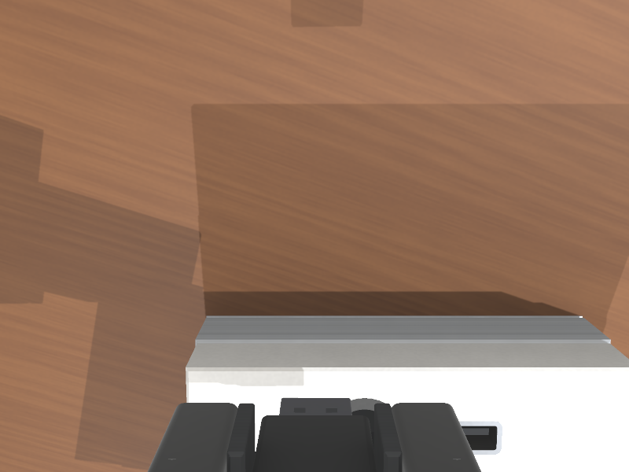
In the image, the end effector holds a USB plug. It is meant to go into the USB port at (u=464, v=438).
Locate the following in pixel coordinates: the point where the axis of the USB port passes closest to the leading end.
[475, 464]
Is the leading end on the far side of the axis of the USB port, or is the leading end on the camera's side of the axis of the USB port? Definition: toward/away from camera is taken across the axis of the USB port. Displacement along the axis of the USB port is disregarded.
Camera's side
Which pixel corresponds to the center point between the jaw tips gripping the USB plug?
[314, 457]
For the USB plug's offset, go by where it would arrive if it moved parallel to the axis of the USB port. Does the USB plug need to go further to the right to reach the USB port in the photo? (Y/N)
Y
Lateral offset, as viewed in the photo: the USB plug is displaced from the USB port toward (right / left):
Left
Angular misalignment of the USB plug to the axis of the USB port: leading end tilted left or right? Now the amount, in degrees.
0°
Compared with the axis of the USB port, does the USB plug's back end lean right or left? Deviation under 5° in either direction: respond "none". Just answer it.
none
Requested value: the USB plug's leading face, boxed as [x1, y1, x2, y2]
[281, 397, 350, 422]
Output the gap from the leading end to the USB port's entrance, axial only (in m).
0.011
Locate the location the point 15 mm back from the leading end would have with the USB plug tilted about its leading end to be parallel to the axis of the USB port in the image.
[316, 447]
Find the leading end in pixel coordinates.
[315, 409]
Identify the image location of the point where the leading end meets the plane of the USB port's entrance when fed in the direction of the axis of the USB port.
[315, 387]
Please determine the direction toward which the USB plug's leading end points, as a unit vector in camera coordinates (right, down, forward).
[0.01, -0.17, 0.98]
